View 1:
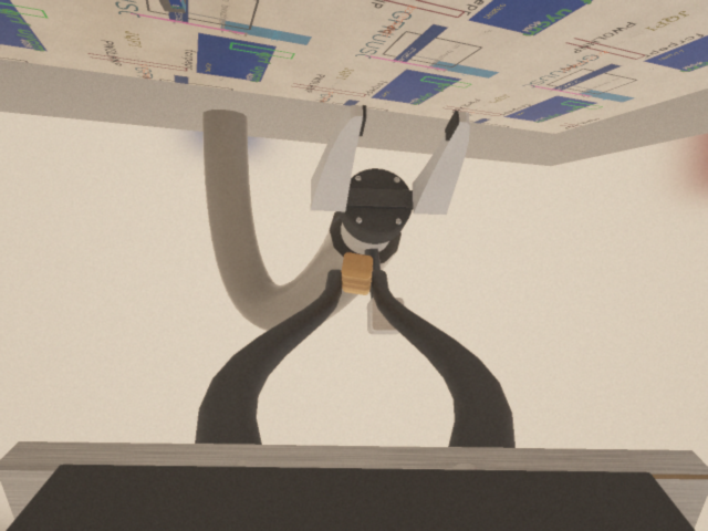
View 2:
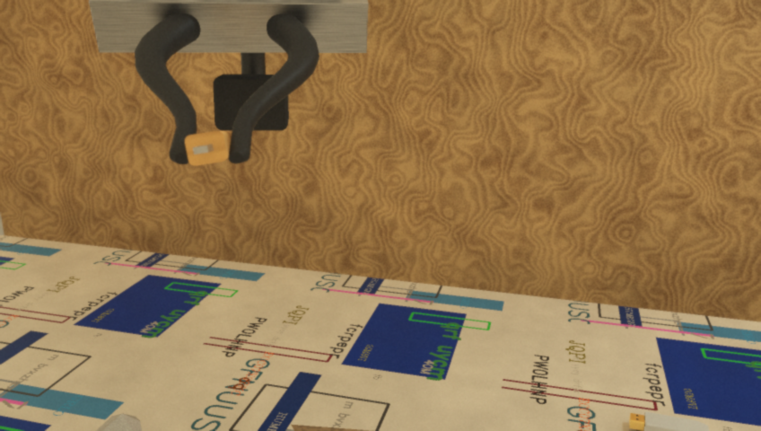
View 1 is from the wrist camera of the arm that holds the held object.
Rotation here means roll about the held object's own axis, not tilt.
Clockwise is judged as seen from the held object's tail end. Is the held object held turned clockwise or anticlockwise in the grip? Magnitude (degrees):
8° clockwise
